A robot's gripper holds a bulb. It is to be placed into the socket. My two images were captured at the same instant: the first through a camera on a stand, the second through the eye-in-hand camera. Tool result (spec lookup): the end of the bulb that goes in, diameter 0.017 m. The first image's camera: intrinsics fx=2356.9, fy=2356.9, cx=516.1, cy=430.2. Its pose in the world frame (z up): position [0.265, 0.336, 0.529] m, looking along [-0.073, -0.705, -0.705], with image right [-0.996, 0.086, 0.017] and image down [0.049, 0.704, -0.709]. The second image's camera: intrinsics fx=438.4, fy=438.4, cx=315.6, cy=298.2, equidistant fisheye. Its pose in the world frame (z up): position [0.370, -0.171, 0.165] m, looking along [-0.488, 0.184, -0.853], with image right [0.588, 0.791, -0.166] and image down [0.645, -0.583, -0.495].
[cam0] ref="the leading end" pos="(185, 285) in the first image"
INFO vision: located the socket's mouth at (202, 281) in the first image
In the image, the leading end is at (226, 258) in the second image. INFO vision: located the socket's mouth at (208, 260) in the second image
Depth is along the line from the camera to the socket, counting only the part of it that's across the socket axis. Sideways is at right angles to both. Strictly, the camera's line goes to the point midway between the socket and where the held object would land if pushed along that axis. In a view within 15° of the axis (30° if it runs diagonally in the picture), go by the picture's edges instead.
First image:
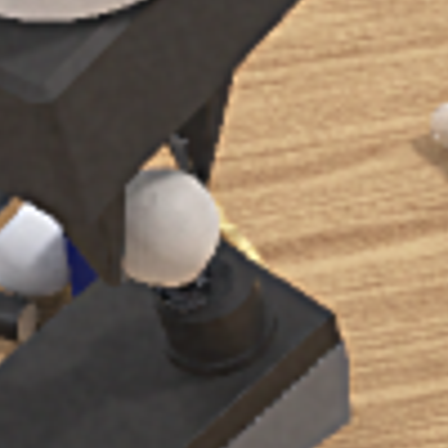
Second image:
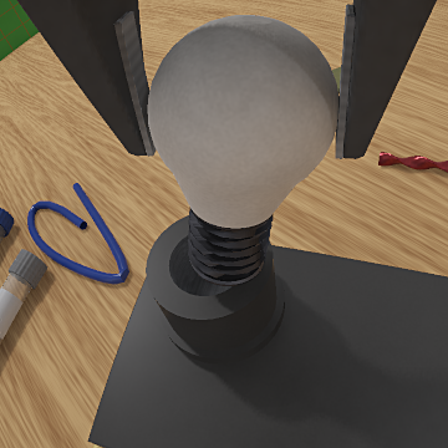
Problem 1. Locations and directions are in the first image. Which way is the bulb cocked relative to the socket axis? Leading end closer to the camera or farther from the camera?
Farther
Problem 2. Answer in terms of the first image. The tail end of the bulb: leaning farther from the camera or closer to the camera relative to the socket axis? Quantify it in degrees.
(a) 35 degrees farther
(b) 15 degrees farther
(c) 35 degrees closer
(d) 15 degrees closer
d
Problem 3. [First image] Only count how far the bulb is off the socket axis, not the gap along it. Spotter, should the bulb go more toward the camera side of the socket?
No
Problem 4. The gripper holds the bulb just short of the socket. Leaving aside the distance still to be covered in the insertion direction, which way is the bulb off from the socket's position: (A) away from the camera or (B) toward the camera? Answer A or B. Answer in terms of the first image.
B
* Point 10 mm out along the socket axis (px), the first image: (194, 258)
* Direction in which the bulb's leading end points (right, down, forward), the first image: [0.05, 0.38, 0.93]
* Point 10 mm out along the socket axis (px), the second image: (199, 234)
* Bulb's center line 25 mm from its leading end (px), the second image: (236, 163)
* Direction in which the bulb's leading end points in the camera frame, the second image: [-0.21, 0.61, 0.76]
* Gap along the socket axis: 3.0 mm
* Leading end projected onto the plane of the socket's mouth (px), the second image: (228, 265)
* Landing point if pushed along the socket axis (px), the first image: (188, 292)
